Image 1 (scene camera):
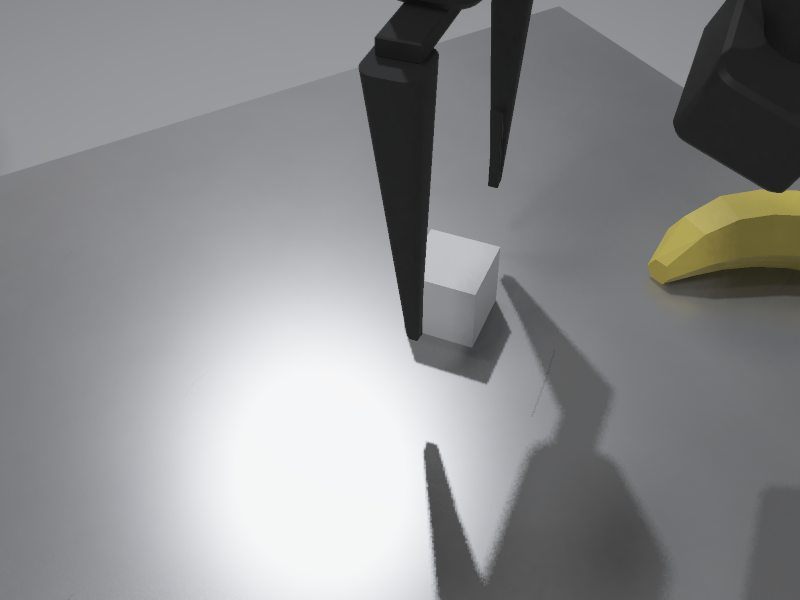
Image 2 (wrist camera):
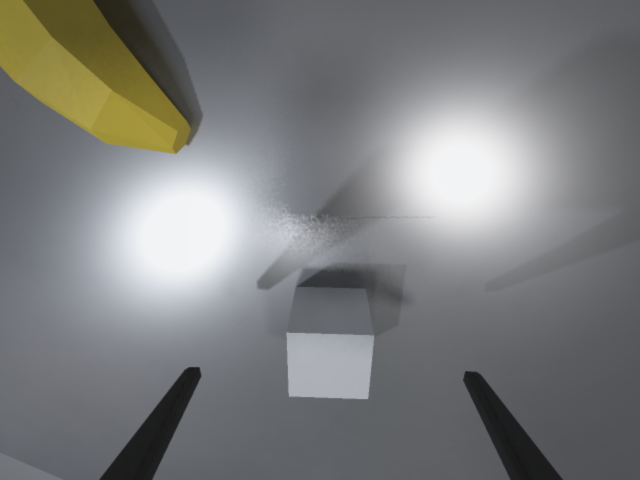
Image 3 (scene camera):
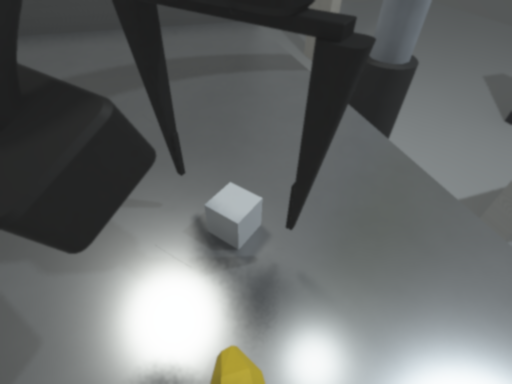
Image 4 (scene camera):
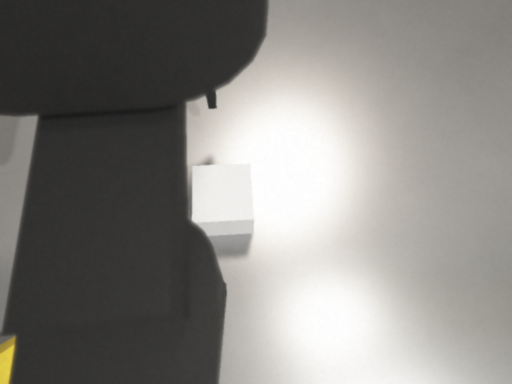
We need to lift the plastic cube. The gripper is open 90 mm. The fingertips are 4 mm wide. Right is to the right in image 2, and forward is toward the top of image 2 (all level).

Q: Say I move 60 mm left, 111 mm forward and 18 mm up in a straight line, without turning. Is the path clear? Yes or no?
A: Yes
